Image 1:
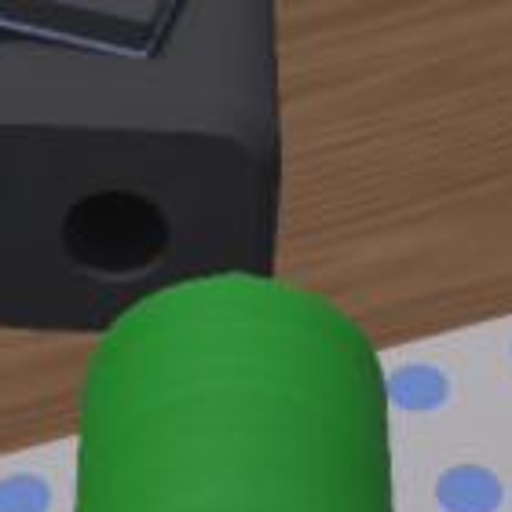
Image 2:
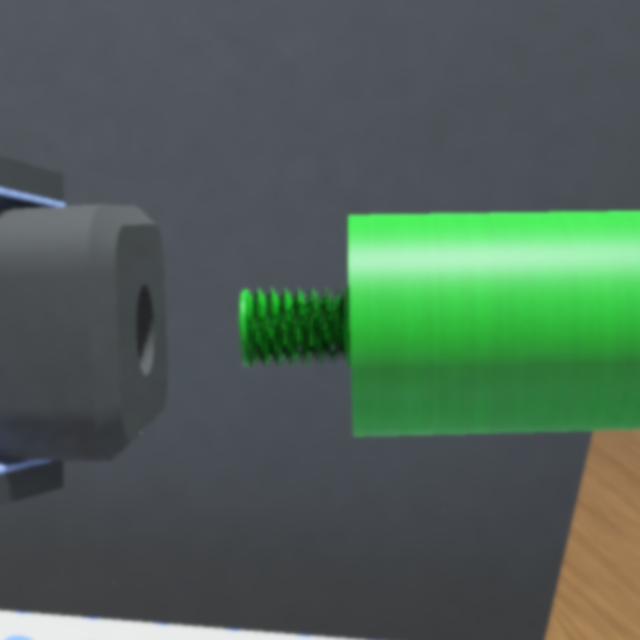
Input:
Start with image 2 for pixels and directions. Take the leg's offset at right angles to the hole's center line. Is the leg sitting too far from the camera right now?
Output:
Yes
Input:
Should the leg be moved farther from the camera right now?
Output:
No
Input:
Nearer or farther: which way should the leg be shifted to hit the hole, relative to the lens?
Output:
Nearer
